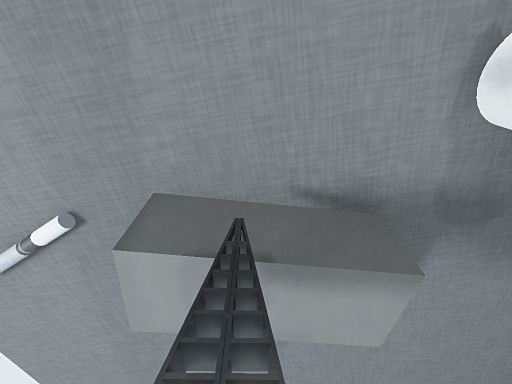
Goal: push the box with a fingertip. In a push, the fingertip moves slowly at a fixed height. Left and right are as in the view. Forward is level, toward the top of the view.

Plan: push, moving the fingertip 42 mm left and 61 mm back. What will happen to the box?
It slides, and turns counterclockwise by about 25° (seen from above).

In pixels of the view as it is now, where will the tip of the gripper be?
(190, 282)

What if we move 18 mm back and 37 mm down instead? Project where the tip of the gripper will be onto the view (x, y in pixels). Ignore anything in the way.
(242, 212)

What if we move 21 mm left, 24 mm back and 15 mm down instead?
(215, 234)
